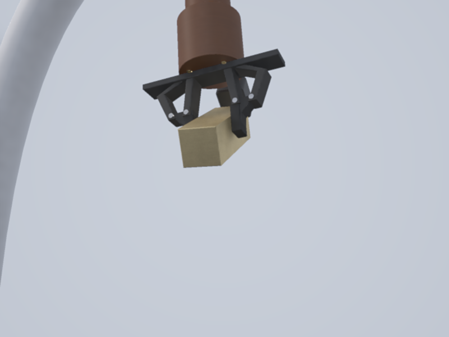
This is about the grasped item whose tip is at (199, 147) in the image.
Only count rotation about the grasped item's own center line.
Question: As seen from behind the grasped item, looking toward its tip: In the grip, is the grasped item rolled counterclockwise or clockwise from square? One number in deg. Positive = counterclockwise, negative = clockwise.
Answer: 8
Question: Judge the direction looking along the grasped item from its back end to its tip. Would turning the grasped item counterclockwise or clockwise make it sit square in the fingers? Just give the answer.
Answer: clockwise
